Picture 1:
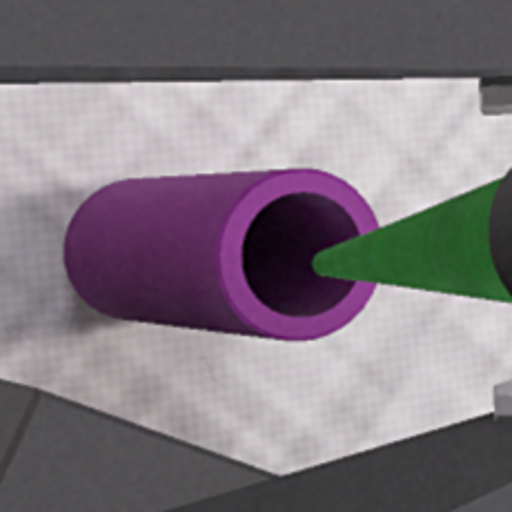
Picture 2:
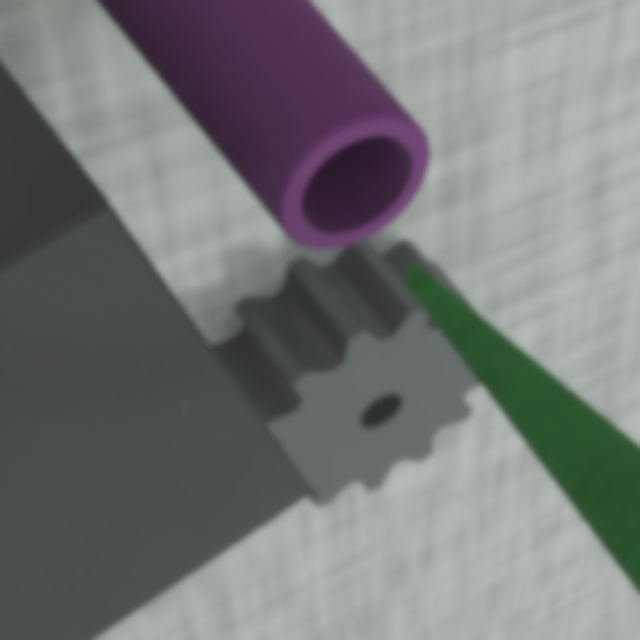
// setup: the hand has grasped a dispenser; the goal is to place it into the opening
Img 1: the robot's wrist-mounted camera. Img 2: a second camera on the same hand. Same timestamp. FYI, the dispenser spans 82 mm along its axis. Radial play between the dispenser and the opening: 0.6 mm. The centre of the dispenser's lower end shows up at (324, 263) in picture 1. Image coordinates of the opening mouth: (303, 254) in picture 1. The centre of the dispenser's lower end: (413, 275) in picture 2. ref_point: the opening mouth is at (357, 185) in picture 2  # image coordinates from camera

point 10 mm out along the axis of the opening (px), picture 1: (345, 256)
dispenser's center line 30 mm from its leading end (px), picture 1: (479, 244)
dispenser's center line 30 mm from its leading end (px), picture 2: (618, 488)
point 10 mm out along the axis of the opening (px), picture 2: (415, 254)
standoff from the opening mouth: 14 mm
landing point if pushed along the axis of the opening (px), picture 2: (331, 177)
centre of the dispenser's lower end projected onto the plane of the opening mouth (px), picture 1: (266, 261)

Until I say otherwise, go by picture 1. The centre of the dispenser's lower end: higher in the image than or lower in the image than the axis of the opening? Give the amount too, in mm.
lower, 1 mm

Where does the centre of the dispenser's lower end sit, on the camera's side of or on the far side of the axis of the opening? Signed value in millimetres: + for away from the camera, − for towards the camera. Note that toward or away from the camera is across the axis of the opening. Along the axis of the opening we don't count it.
-4

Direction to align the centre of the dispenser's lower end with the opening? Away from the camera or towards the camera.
away

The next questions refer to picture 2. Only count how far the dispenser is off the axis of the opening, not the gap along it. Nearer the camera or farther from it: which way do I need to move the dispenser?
Farther from it.
